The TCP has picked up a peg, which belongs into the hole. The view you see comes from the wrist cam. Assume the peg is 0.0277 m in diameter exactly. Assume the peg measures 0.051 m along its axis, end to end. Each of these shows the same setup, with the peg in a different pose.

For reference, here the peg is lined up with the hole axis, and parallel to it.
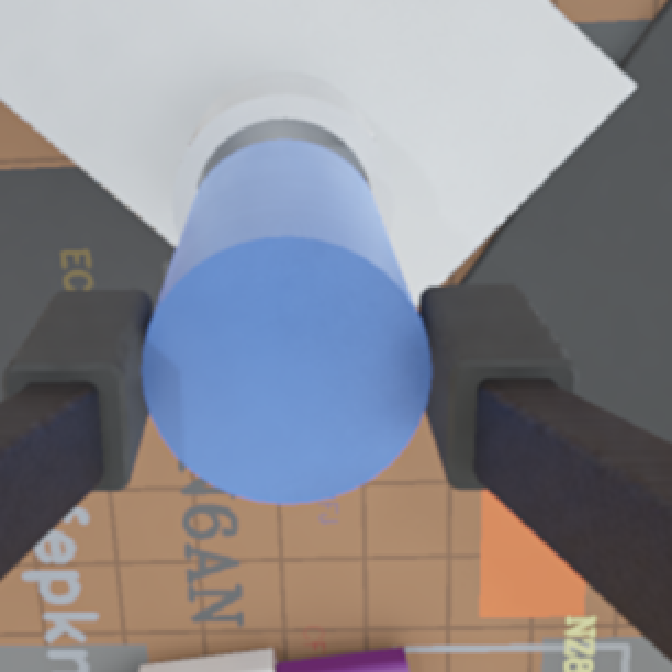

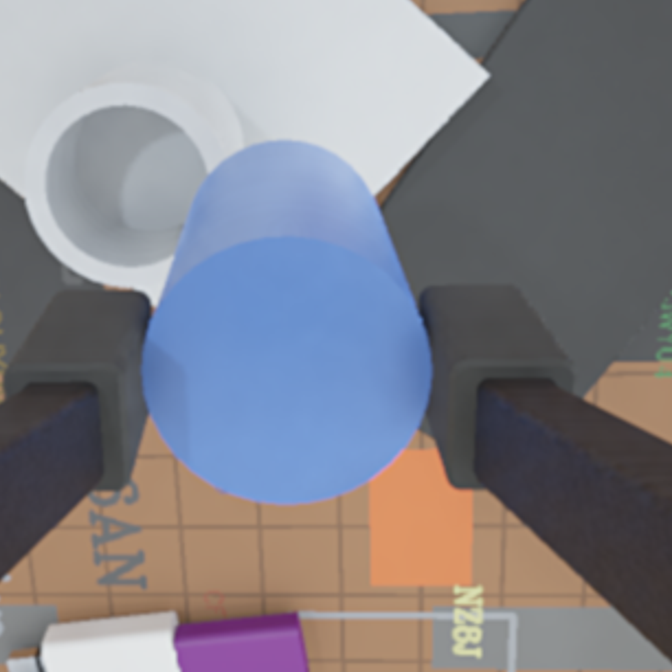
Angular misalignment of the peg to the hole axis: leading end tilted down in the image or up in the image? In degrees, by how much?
down, 1°
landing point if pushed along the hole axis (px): [288, 191]

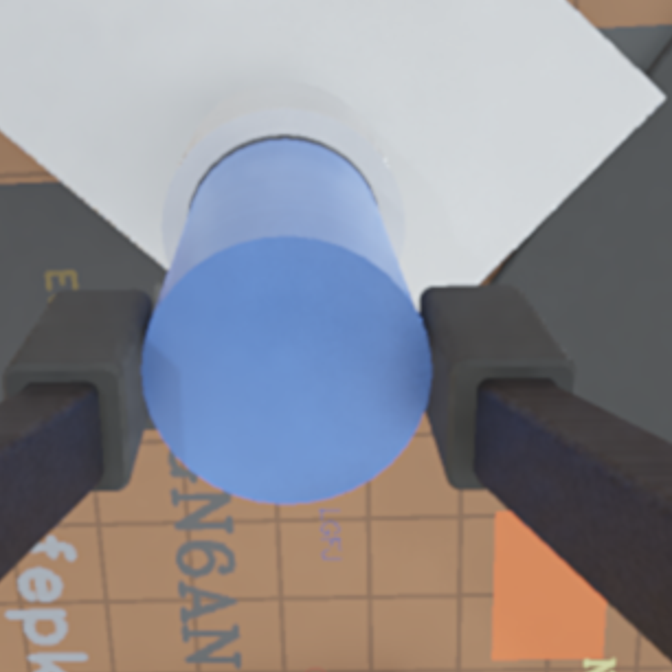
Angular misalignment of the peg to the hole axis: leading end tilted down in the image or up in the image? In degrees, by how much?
0°
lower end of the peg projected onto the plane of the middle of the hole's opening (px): [283, 231]
